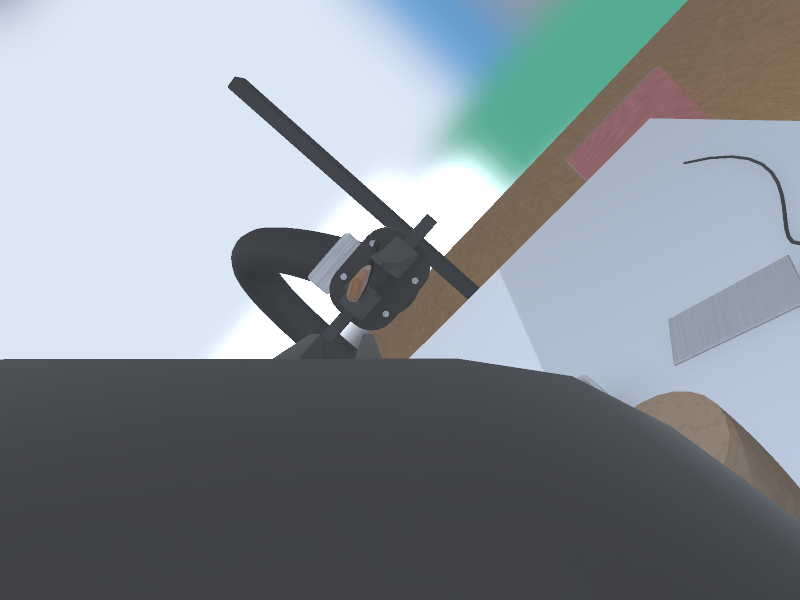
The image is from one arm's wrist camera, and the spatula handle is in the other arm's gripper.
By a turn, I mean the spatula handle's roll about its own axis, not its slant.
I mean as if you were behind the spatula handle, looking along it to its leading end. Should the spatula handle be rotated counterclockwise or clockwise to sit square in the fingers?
counterclockwise
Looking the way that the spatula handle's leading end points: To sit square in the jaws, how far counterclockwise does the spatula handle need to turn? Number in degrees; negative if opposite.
25
